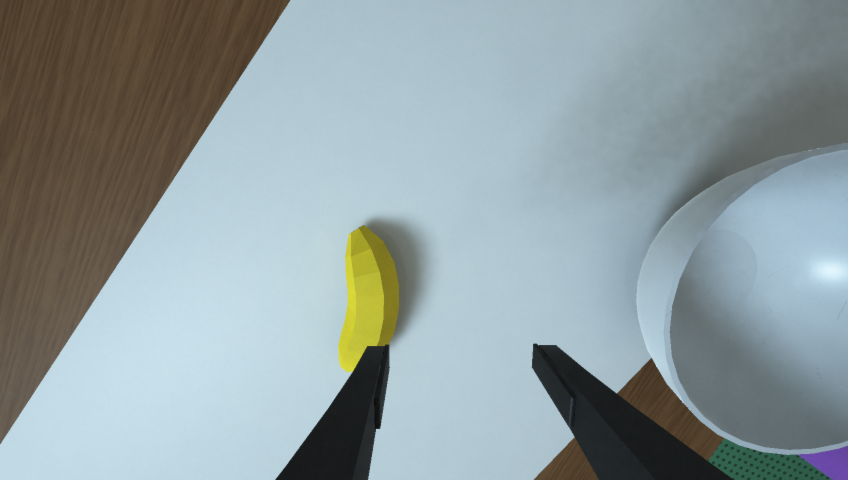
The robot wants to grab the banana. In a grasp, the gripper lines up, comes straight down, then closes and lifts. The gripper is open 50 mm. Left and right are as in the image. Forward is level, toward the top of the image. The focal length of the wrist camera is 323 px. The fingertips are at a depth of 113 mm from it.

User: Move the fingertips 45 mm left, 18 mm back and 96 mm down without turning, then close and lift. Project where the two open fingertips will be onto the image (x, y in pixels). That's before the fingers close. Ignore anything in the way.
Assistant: [333, 305] and [410, 305]

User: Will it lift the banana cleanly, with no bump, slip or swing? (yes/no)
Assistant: yes
